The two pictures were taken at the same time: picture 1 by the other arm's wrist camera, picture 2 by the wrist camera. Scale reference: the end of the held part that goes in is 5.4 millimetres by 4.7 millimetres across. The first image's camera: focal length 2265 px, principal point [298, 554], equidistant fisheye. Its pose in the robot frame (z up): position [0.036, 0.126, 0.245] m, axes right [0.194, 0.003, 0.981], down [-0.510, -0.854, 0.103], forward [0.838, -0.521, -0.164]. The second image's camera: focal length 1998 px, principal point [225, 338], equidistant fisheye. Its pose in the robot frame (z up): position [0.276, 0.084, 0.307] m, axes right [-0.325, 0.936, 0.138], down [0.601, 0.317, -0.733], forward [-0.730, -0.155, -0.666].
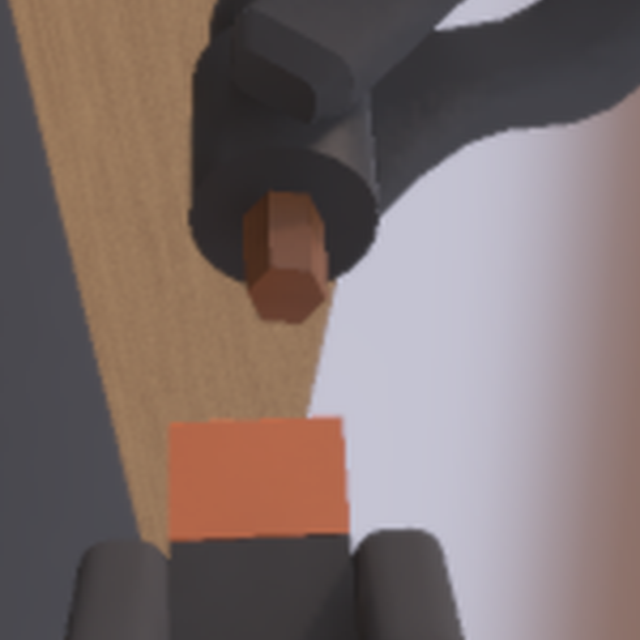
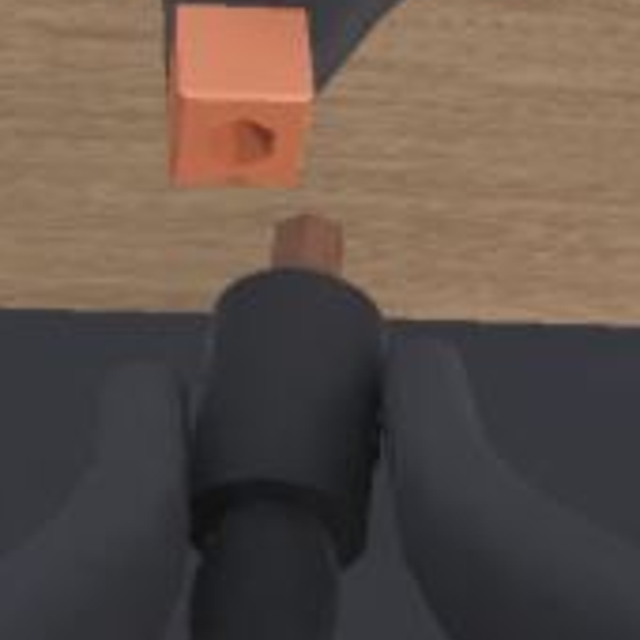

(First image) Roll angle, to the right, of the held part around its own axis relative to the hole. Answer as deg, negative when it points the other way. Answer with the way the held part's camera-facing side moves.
9
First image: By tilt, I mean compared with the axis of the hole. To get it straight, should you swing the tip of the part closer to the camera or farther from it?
farther
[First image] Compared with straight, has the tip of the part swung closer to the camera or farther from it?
closer
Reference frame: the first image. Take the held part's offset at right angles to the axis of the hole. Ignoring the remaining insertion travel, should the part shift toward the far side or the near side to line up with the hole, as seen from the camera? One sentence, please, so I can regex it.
It should shift toward the far side.
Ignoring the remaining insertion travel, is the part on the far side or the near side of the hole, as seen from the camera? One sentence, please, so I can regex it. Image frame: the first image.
It is on the near side.
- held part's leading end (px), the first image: [286, 296]
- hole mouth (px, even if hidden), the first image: [258, 464]
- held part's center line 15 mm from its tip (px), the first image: [282, 162]
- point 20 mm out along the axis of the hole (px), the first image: [249, 234]
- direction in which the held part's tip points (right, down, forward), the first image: [0.02, 0.71, -0.71]
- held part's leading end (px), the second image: [309, 235]
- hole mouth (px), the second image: [240, 143]
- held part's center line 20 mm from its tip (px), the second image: [281, 469]
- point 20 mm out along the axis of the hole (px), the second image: [254, 364]
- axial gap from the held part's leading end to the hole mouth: 10.3 mm
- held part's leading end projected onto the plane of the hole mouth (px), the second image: [299, 125]
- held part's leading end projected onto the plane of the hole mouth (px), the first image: [292, 420]
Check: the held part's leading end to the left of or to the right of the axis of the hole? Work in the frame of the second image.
right
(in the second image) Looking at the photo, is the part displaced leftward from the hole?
No
